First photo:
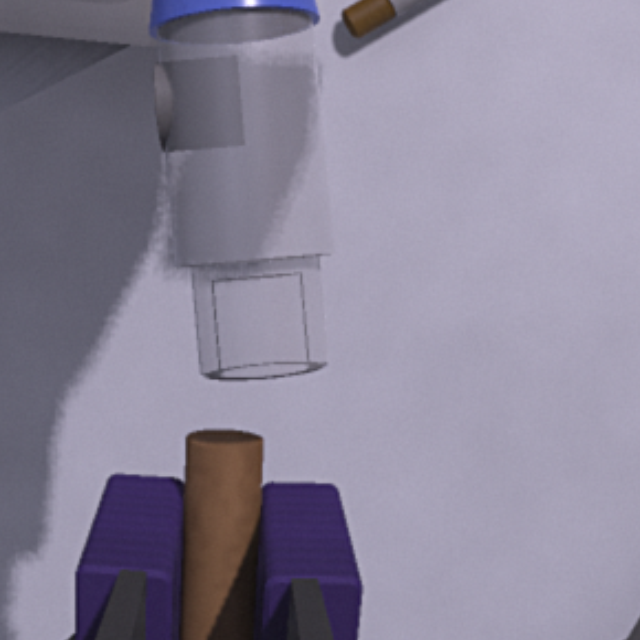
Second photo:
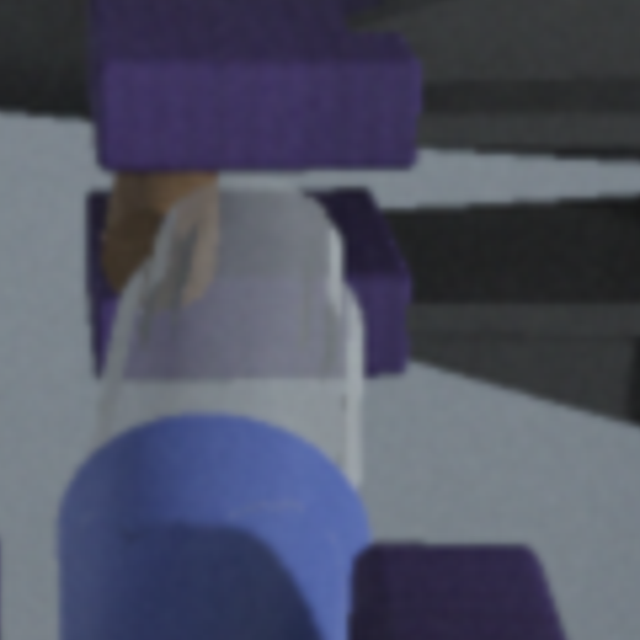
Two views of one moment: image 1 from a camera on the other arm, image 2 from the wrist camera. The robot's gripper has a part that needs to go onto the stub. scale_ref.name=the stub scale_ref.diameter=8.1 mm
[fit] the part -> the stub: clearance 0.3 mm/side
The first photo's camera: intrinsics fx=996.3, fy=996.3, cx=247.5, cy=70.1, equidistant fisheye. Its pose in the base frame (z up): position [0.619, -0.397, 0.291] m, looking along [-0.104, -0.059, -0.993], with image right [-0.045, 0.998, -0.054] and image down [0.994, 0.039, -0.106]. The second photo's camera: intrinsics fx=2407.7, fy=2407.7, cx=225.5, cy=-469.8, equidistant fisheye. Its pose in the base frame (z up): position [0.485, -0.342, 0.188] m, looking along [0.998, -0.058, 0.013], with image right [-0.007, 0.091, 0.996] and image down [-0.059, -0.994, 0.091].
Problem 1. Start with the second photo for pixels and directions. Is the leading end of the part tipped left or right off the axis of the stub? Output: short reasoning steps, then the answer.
Leading end at (248, 257)
30 mm back along its center line: (217, 504)
If it were straight, that would be at (252, 445)
The difference has a component of 32.6 px left
At about 18.12 px/mm, that's 32.6 / 18.12 = 1.8 mm
Its back end leans asin(1.8 / 30) = 3° that way, so its leading end points right
Final answer: Right

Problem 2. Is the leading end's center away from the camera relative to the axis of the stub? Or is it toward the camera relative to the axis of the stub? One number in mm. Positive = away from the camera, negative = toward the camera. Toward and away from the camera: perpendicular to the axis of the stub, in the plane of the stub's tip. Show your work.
The second photo: leading end at (248, 257), stub at (159, 258)
The first photo: leading end at (264, 370), stub at (225, 438)
Let g be the gap along the axis, d the offset away from the second photo's camera, and s the offset to the right in the second photo
s ≈ 6.1 mm
In the second photo it looks -0.6 mm out along the axis: 0.35 g + 0.93 d - 0.05 s = -0.6
In the first photo it looks 6.8 mm out along the axis: 0.97 g - 0.25 s = 6.8
Solving: g = 8.6 mm, d = -3.5 mm
Final answer: -3.5

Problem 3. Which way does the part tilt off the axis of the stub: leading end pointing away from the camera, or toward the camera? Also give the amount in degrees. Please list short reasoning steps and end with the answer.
If it were straight, the part would be seen about 21° from end-on
It's seen about 28° from end-on
Its back end leans 28 - 21 = 7° away from the camera, so its leading end points toward the camera
Final answer: 7° toward

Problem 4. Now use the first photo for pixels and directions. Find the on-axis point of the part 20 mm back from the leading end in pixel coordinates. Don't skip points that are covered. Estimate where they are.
(246, 166)

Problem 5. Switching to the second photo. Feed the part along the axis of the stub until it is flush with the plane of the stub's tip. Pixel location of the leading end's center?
(247, 214)

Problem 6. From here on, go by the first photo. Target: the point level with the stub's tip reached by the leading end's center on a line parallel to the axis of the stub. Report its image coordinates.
(260, 455)

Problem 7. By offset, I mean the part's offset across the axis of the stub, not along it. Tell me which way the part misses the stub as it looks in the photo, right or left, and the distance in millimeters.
Right, 3.6 millimeters

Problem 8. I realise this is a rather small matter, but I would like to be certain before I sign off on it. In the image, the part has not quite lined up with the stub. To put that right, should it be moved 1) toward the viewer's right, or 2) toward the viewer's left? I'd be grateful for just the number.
2

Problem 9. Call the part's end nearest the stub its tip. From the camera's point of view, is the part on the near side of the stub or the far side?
The near side.

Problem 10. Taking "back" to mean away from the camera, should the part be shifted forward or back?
back
